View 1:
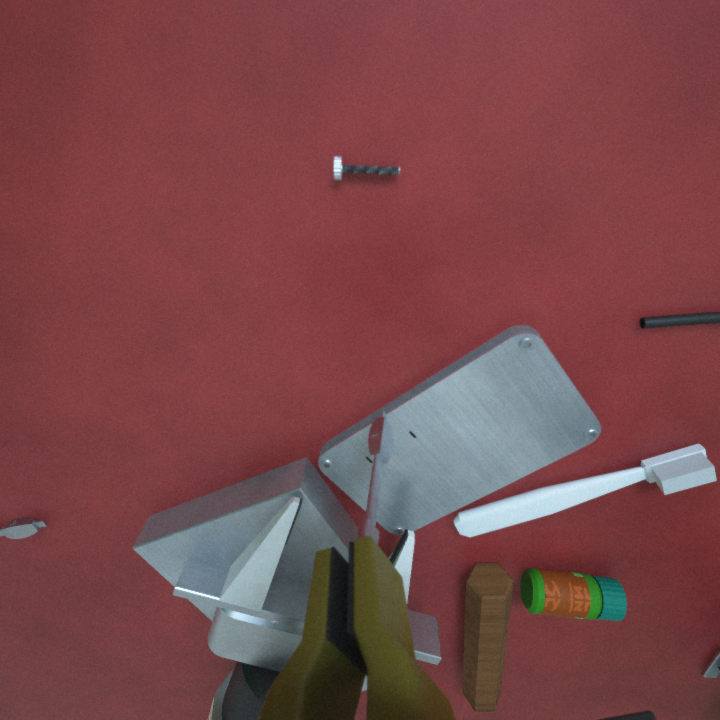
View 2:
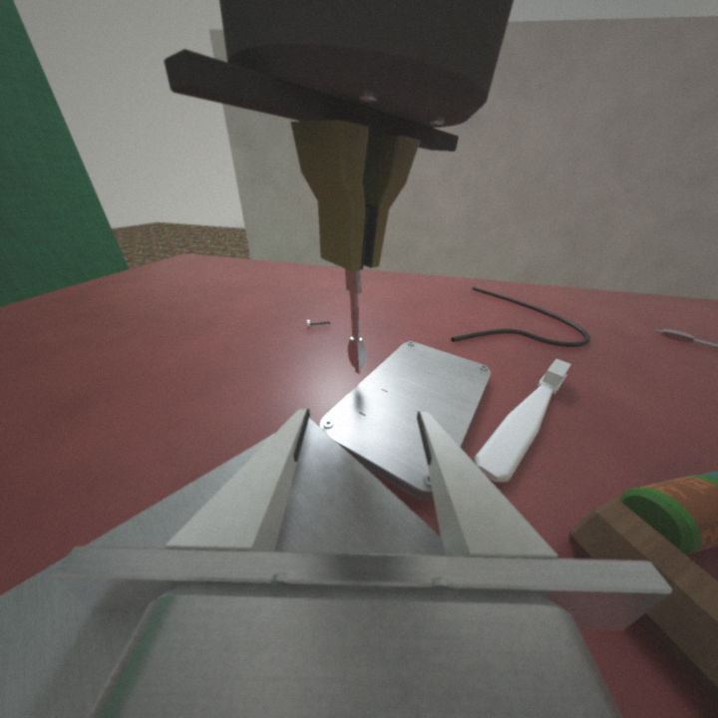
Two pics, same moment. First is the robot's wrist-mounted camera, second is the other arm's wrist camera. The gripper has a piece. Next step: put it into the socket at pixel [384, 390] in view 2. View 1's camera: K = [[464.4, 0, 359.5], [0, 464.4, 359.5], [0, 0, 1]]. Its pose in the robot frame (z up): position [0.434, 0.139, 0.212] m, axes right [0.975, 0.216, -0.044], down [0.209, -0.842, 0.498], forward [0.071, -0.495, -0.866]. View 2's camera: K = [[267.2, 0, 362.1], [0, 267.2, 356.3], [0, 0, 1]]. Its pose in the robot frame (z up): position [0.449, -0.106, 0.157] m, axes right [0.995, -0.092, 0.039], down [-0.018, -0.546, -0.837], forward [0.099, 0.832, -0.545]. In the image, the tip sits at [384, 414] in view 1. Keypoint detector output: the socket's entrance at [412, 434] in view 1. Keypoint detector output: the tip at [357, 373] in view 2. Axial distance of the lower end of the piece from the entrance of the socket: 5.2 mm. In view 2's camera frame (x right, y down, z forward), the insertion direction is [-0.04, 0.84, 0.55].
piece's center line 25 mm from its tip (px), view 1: [378, 457]
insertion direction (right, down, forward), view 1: [0.04, -0.50, 0.87]
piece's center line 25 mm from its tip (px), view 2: [356, 339]
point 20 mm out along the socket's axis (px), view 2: [387, 363]
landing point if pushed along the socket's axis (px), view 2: [357, 379]
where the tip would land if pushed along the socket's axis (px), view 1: [384, 406]

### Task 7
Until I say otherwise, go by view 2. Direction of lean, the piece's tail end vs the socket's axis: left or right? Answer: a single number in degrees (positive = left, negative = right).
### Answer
3

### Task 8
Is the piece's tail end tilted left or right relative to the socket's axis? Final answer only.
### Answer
left

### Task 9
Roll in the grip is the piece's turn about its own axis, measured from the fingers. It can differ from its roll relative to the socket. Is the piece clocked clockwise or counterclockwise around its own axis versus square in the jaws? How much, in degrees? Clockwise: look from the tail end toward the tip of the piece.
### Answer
Unclear from this view: somewhere between 4° clockwise and 27° counterclockwise. A closer look or another angle would help.

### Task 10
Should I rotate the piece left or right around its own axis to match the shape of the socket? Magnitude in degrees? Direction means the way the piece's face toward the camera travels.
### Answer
Unclear from this view: somewhere between 7° right and 38° right. A closer look or another angle would help.

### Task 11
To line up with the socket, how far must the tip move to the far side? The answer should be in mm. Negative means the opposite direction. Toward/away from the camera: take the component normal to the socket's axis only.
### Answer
-8.7

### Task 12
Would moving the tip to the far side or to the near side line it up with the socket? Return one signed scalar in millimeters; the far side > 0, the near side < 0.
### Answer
-8.7

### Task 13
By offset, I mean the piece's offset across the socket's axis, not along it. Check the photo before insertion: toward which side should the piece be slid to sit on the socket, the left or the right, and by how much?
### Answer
The right, 17.0 mm

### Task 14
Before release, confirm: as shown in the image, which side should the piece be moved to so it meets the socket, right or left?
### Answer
Right

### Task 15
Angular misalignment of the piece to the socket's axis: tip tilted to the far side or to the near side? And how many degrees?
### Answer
5° to the far side

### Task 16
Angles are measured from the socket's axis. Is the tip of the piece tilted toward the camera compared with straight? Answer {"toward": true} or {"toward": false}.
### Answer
{"toward": false}

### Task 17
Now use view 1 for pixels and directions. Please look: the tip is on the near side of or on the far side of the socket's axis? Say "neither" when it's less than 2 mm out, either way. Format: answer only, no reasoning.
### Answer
near side
